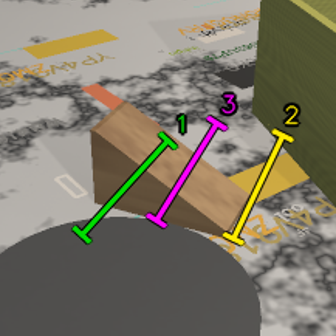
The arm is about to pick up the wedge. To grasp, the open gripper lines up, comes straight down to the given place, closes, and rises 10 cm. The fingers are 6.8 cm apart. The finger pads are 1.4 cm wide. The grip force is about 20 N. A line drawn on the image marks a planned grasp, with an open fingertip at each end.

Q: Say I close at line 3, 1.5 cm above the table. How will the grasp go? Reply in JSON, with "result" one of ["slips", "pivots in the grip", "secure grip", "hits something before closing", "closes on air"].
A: {"result": "secure grip"}
